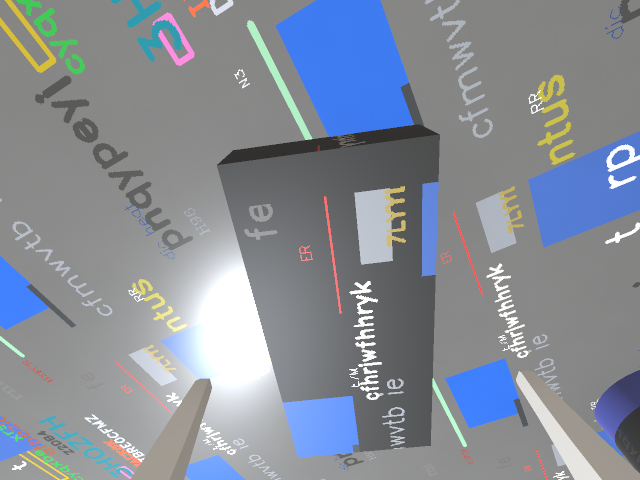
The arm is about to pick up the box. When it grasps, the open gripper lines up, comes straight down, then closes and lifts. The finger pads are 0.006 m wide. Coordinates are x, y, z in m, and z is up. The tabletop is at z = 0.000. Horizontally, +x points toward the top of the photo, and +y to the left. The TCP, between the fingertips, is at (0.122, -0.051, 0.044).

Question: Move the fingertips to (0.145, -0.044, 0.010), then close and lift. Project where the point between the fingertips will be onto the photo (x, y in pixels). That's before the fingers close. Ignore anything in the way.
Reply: (340, 272)

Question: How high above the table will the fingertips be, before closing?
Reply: 0.010 m

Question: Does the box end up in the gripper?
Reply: Yes

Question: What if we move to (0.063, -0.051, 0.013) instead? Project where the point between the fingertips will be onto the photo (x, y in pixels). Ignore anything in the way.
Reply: (349, 408)
